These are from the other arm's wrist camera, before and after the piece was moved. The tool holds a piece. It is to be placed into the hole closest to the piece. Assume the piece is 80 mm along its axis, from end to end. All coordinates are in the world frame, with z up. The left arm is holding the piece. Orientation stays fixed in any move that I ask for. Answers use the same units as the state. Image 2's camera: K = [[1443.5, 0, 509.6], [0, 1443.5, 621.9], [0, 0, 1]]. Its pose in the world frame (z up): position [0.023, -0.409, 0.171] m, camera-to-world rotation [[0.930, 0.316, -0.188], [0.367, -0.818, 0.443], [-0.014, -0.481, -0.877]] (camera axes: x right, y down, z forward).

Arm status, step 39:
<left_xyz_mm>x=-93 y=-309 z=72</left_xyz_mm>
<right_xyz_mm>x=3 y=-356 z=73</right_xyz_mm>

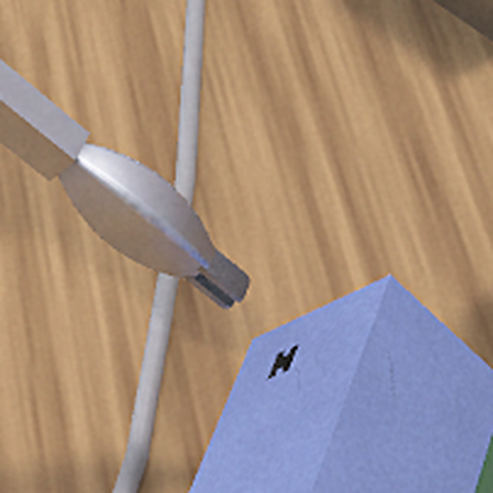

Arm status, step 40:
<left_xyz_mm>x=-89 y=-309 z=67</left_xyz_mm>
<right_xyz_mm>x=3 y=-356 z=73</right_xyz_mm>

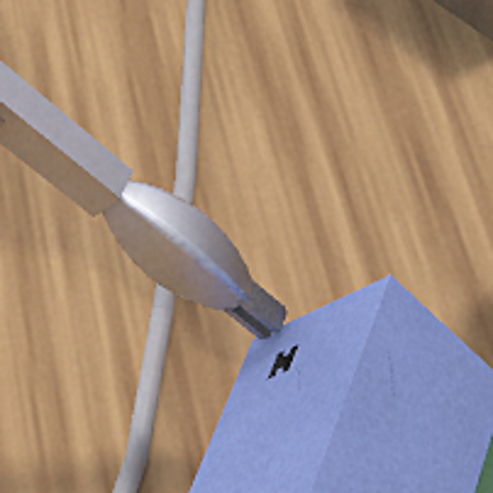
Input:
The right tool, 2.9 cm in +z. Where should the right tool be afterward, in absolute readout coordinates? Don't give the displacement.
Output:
x=3 y=-356 z=102
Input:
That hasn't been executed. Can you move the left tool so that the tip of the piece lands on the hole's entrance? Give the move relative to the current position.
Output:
x=4 y=-5 z=1
